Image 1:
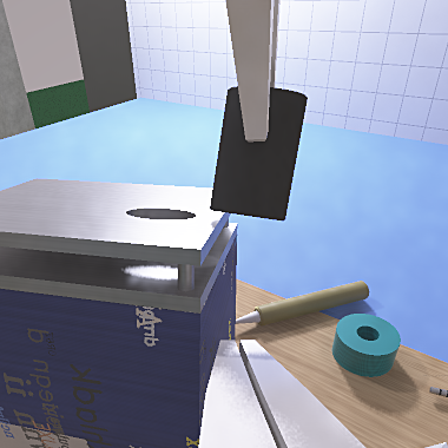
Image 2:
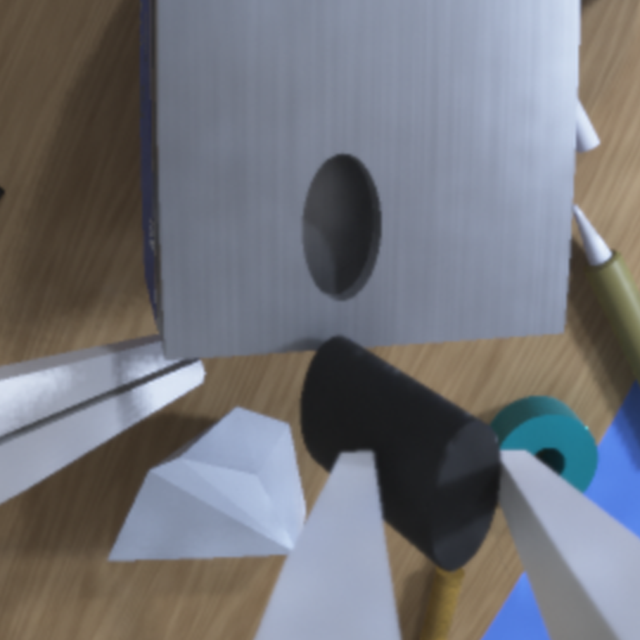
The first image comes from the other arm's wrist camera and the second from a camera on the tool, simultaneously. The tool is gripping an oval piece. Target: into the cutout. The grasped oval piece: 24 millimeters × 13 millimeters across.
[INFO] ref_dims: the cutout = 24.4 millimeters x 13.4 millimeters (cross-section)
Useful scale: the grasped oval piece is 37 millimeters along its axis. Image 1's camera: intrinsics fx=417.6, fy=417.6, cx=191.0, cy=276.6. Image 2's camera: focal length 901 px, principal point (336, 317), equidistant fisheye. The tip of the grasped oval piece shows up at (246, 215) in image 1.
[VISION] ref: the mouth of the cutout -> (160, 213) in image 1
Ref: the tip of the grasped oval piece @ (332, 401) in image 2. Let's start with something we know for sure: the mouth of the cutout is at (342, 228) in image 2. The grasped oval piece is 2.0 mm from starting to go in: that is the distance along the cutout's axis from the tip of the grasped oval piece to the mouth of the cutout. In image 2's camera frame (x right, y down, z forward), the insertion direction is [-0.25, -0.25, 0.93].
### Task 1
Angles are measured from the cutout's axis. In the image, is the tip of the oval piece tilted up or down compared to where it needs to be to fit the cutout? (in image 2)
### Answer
up

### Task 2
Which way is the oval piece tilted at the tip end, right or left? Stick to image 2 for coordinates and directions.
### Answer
Left

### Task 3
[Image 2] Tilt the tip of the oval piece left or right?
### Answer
Right

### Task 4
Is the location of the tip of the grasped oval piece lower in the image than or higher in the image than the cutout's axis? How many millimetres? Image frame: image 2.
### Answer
lower, 28.9 mm

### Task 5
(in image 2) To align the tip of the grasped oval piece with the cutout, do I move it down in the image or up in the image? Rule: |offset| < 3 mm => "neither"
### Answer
up

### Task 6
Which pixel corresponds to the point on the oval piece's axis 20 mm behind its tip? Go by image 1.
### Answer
(257, 150)

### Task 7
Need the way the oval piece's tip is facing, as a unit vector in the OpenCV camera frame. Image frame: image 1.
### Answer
[-0.14, 0.97, 0.18]

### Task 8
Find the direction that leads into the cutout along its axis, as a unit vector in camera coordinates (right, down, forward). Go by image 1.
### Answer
[0.00, 0.91, 0.42]

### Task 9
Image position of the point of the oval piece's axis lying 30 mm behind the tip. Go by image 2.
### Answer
(438, 479)

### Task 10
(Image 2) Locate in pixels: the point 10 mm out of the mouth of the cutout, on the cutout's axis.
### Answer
(359, 238)

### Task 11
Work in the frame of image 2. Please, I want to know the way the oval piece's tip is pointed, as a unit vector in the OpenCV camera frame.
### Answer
[-0.51, -0.30, 0.81]

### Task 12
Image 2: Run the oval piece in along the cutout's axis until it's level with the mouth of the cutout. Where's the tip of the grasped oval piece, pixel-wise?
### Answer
(329, 397)

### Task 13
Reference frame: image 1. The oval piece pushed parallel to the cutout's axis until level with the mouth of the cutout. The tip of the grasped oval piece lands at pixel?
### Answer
(246, 221)

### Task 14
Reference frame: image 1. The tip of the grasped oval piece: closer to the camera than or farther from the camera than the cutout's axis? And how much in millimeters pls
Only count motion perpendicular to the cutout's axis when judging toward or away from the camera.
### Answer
closer, 8.1 mm

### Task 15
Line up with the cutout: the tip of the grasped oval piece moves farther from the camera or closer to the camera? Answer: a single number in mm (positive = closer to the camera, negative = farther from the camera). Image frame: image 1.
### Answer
-8.1
